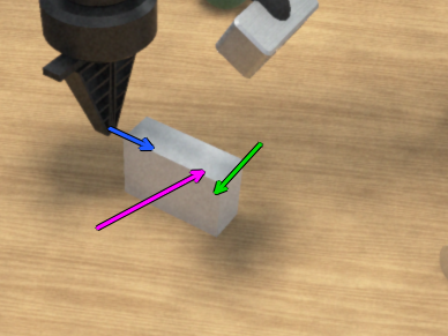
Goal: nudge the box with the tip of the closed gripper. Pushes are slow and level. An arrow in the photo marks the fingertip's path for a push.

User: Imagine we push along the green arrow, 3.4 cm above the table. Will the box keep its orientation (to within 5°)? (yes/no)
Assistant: no
